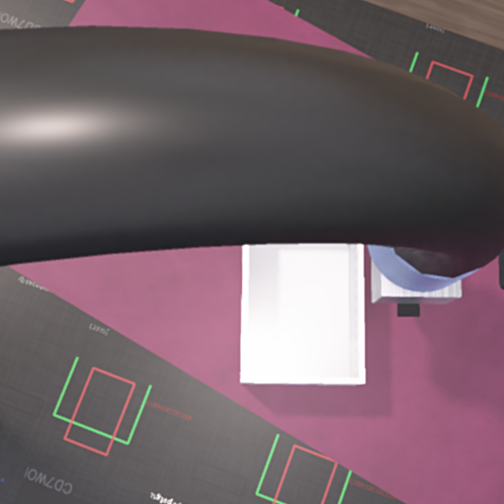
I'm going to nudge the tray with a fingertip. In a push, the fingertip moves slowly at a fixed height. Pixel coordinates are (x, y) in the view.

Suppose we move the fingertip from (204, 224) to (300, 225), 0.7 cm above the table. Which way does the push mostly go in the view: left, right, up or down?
right

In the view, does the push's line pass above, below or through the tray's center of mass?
Above it

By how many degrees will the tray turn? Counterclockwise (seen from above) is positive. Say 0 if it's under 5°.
-32
